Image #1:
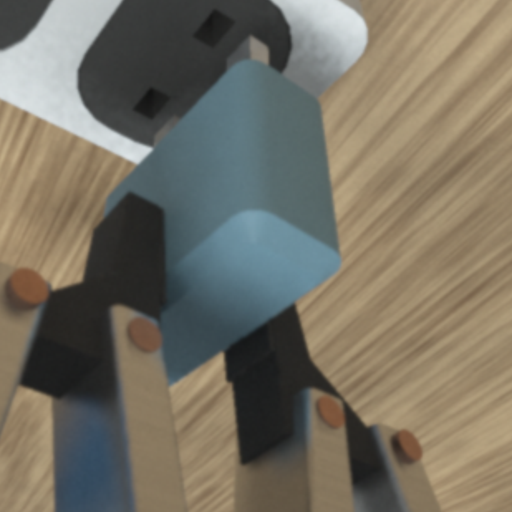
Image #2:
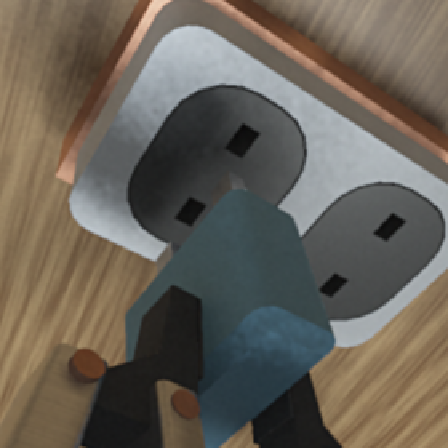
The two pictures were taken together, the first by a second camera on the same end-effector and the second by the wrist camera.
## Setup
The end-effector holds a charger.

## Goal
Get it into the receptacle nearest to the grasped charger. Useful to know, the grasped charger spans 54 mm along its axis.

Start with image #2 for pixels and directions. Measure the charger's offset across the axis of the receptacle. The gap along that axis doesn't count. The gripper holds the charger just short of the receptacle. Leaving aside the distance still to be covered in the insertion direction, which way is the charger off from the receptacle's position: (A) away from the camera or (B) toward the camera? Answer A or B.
A
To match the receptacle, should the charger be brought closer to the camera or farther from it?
Closer
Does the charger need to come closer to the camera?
Yes.
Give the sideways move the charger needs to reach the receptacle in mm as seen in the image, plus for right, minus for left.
+5 mm
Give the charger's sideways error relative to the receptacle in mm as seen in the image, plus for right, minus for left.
-5 mm
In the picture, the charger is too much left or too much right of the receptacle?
Too much left
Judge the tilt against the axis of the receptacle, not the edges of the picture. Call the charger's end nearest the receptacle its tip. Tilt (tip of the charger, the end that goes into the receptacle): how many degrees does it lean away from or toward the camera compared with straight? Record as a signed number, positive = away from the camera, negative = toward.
-3°
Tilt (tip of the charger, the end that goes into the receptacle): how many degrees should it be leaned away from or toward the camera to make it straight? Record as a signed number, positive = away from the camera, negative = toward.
3°
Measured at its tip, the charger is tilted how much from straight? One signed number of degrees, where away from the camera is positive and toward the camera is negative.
-3°
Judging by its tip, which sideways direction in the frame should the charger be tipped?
Right
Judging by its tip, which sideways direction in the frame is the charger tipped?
Left
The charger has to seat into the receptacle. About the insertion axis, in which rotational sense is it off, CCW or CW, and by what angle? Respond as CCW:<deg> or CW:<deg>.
CW:2
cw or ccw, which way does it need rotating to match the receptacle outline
ccw
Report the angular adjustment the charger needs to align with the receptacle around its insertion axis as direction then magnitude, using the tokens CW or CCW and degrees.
CCW 2
